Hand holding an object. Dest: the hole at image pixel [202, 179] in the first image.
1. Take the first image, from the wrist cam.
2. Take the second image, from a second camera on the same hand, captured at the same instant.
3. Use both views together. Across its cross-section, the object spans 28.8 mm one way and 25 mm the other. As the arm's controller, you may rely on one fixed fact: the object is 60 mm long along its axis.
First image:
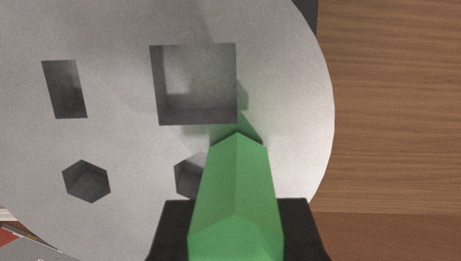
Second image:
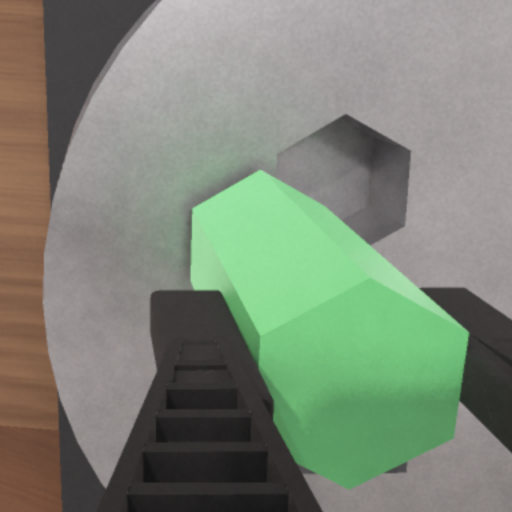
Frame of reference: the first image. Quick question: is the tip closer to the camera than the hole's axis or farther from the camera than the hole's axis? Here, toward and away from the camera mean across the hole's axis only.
closer
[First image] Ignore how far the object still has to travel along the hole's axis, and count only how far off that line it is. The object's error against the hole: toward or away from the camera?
Toward
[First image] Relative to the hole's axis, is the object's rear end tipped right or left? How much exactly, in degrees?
left, 2 deg
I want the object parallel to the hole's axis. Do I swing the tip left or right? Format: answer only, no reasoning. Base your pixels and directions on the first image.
left
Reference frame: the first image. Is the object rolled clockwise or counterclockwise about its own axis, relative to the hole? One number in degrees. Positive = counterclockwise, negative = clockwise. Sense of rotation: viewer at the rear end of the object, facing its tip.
-1
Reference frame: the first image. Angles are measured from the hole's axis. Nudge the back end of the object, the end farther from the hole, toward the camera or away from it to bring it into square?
Away from it
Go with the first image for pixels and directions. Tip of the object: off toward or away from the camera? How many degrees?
Away, 3°
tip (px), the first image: (237,163)
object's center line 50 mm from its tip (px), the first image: (236,235)
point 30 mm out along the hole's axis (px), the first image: (195,221)
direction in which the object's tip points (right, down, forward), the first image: [0.03, -0.34, 0.94]
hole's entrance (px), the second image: (341,190)
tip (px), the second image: (256,243)
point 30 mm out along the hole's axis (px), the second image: (395,224)
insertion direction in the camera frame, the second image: [0.02, -0.27, 0.96]
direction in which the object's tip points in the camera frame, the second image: [0.00, -0.32, 0.95]
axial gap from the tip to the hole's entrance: 3.0 mm
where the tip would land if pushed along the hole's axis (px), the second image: (253,240)
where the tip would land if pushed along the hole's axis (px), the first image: (237,159)
